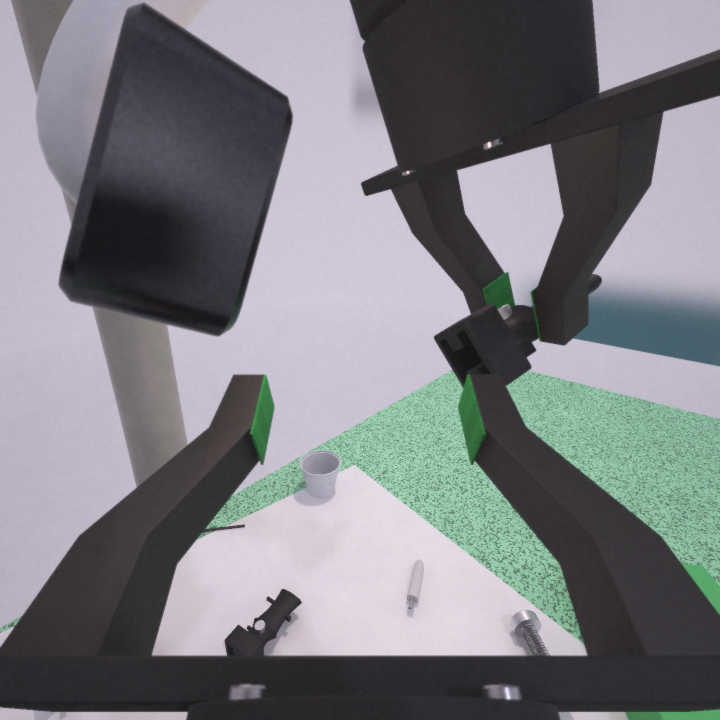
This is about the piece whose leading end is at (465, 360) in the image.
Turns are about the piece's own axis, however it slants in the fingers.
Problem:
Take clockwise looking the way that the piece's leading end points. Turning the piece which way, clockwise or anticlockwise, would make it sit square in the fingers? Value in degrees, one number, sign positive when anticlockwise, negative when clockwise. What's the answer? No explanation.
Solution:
+28

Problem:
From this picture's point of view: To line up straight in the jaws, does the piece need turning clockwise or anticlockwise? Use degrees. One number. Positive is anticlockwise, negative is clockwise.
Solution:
-28

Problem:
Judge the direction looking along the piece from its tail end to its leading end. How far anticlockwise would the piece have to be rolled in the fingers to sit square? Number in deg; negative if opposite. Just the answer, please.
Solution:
+28

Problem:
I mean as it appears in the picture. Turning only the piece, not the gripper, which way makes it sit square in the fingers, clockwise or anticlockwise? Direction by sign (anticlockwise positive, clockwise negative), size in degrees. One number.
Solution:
-28
